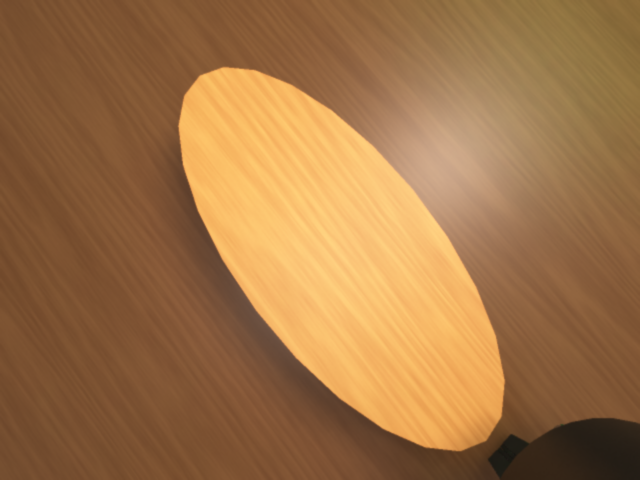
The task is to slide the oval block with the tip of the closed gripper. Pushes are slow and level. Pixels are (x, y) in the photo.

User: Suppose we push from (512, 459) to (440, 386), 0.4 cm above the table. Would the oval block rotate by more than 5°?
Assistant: No
